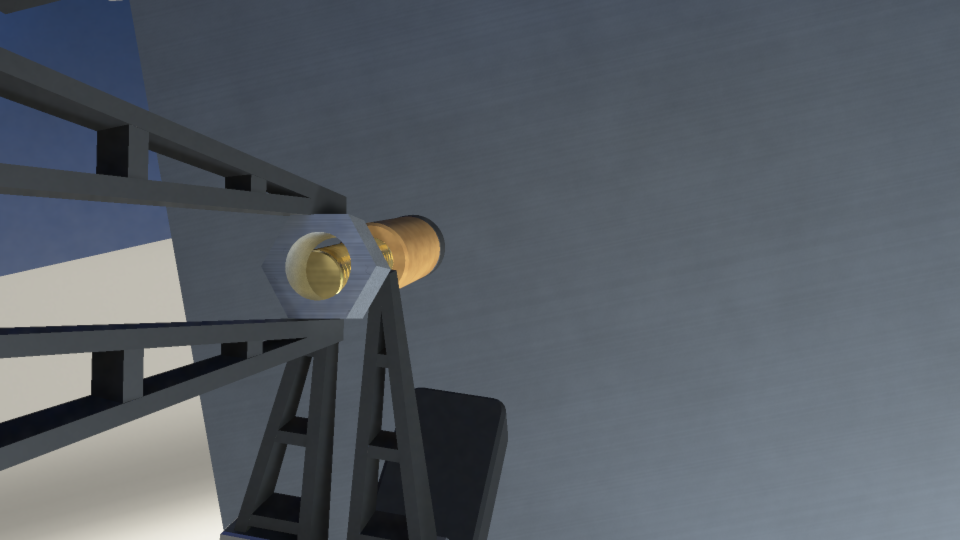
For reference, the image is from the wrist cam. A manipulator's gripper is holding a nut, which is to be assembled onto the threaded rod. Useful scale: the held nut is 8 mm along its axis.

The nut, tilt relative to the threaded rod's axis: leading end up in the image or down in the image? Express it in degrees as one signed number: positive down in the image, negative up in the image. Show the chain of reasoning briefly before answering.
Leading end at (336, 269)
10 mm back along its center line: (314, 265)
If it were straight, that would be at (313, 276)
The difference has a component of 10.6 px up in the image
At about 6.61 px/mm, that's 10.6 / 6.61 = 1.6 mm
Its tail end leans asin(1.6 / 10) = 9° that way, so its leading end points down in the image
Final answer: 9

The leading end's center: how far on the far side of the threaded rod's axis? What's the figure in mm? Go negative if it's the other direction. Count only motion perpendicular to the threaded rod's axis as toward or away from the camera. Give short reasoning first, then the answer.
Leading end at (336, 269), threaded rod at (315, 278)
Gap along the axis ≈ 3.1 mm
Pushed straight on, it lands at (343, 267)
Its miss has a component of 30.0 px closer to the camera
Scale that way ≈ 5.62 px/mm
Offset = 30.0 / 5.62 = 5.3 mm
Final answer: -5.3

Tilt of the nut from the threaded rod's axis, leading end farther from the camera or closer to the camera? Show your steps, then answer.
Leading end at (336, 269)
10 mm back along its center line: (314, 265)
If it were straight, that would be at (313, 276)
The difference has a component of 3.7 px closer to the camera
At about 6.22 px/mm, that's 3.7 / 6.22 = 0.6 mm
Its tail end leans asin(0.6 / 10) = 3° that way, so its leading end points farther from the camera
Final answer: Farther

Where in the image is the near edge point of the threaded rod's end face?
(340, 270)

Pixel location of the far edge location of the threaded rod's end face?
(289, 286)

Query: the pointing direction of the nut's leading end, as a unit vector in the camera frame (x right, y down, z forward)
[0.16, 0.06, 0.99]
